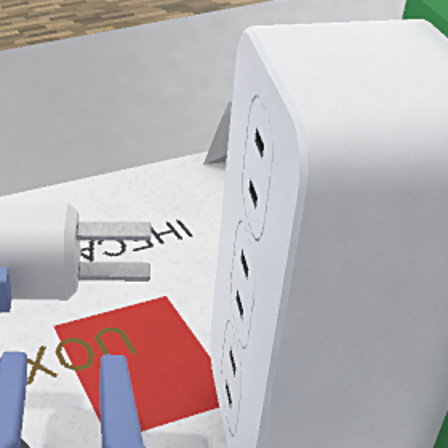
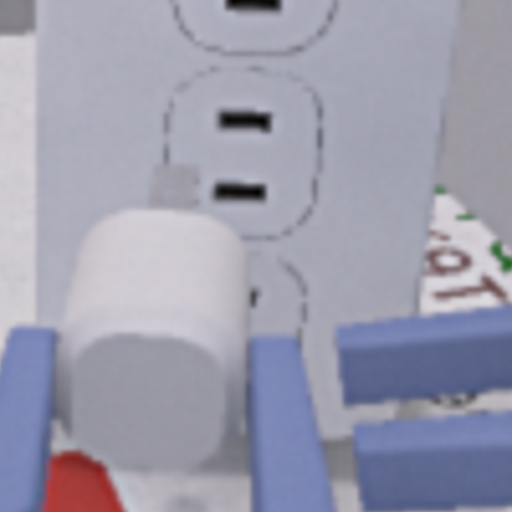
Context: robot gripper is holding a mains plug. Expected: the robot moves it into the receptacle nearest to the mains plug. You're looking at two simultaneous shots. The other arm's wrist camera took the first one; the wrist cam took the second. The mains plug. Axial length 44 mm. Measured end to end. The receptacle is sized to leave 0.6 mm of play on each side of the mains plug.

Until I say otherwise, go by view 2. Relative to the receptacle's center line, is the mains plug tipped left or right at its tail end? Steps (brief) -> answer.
Leading end at [175, 207]
30 mm back along its center line: [158, 329]
If it were straight, that would be at [174, 330]
The difference has a component of 15.8 px left
At about 8.1 px/mm, that's 15.8 / 8.1 = 2.0 mm
Its tail end leans asin(2.0 / 30) = 4° that way, so its leading end points right
Answer: Left

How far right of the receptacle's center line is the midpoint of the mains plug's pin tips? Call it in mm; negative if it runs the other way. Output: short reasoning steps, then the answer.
Leading end at [175, 207], receptacle at [242, 157]
Gap along the axis ≈ 21.4 mm
Pushed straight in, it lands at [176, 137]
Its miss has a component of 65.0 px left
Scale that way ≈ 6.44 px/mm
Offset = 65.0 / 6.44 = 10.1 mm
Answer: -10.1

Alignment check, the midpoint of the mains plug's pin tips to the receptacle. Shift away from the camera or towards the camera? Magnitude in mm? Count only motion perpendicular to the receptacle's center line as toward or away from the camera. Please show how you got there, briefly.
View 2: leading end at [175, 207], receptacle at [242, 157]
View 1: leading end at [150, 251], receptacle at [242, 284]
Let g be the gap along the axis, d the offset away from view 2's camera, and s the offset to the right in view 2
s ≈ -10.1 mm
In view 2 it looks 6.4 mm out along the axis: 0.48 g + 0.88 d + 0.04 s = 6.4
In view 1 it looks 22.2 mm out along the axis: 0.98 g + 0.11 d - 0.16 s = 22.2
Solving: g = 21.4 mm, d = -4.0 mm
Answer: Away, 4.0 mm

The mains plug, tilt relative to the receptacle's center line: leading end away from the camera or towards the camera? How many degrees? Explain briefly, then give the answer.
Leading end at [175, 207]
30 mm back along its center line: [158, 329]
If it were straight, that would be at [174, 330]
The difference has a component of 1.1 px towards the camera
At about 6.71 px/mm, that's 1.1 / 6.71 = 0.2 mm
Its tail end leans asin(0.2 / 30) = 0° that way
Answer: 0°
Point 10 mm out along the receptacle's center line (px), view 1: [200, 286]
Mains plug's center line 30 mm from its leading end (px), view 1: [33, 250]
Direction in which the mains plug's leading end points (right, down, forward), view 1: [1.00, 0.01, -0.10]
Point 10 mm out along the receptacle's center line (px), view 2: [244, 189]
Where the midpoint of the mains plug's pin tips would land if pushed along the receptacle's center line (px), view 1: [235, 249]

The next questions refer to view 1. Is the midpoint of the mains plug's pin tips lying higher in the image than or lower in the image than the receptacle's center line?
Higher

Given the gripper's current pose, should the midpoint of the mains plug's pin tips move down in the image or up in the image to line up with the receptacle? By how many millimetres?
Down, 8.8 mm
